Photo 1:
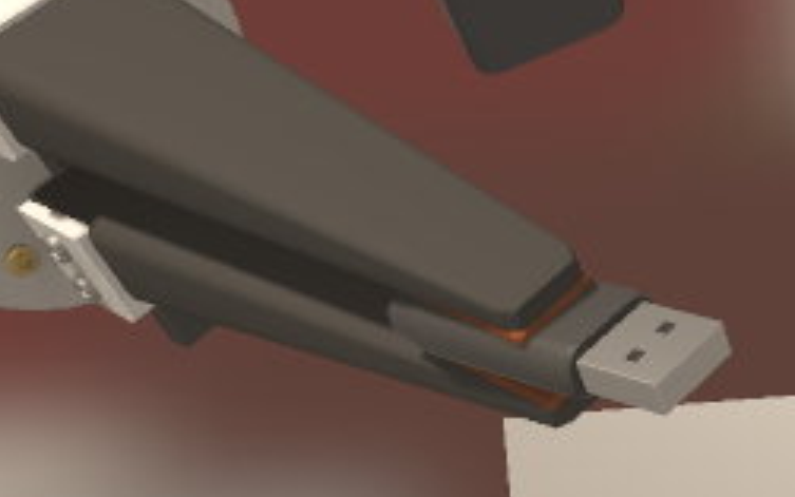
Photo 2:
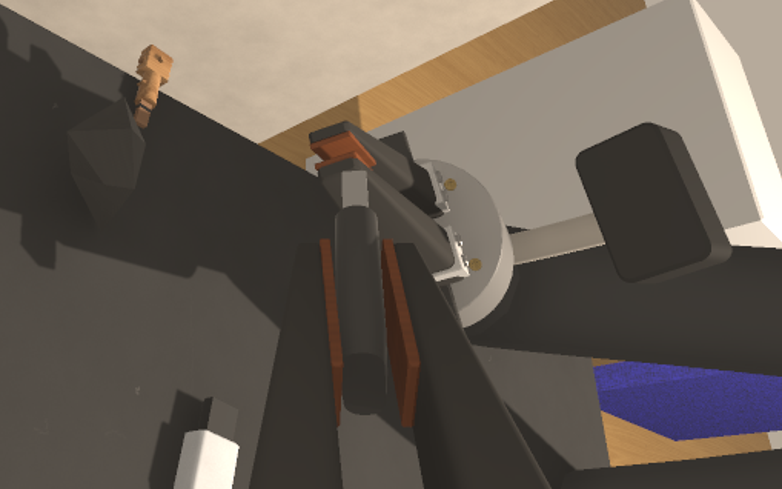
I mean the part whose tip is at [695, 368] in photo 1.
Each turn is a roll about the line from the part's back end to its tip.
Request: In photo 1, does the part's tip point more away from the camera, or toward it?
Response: Toward
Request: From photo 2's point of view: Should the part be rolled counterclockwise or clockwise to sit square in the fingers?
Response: Clockwise
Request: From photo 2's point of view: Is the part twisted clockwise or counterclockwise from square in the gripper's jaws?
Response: Counterclockwise
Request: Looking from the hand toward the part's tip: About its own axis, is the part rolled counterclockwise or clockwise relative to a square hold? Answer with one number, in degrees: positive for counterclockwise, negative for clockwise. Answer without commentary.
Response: 6
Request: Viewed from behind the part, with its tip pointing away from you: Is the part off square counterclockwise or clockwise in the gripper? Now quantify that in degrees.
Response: Counterclockwise, 6 degrees
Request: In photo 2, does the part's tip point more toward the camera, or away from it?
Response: Away
